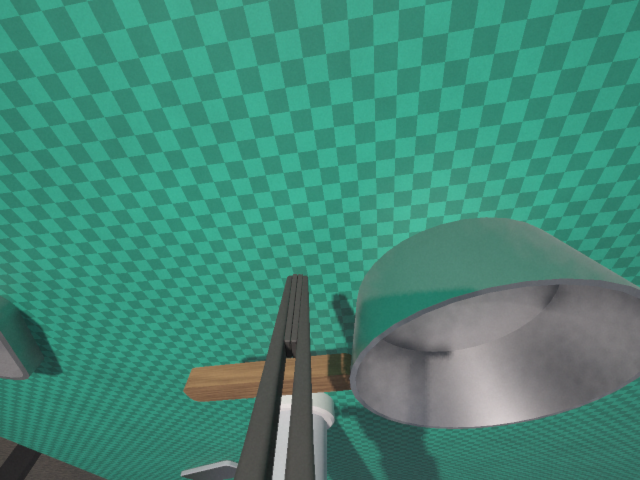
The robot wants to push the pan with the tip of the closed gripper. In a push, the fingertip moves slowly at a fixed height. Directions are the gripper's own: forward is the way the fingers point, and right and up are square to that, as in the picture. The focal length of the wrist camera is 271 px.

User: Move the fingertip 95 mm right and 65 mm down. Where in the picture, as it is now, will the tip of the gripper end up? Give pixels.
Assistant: (459, 359)

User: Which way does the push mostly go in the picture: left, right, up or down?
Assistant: right

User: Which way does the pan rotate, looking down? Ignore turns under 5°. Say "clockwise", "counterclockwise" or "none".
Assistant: none

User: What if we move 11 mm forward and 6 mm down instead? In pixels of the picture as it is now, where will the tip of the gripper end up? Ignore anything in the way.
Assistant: (300, 273)

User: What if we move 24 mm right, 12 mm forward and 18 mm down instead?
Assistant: (345, 289)

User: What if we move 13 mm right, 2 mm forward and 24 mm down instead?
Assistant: (325, 311)

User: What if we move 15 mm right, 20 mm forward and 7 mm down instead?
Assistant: (330, 264)

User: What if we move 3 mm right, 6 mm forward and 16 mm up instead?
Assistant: (305, 247)

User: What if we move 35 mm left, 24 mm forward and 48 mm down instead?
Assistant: (250, 305)

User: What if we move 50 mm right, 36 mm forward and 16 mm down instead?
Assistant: (387, 258)

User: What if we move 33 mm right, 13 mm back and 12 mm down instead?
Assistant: (372, 324)
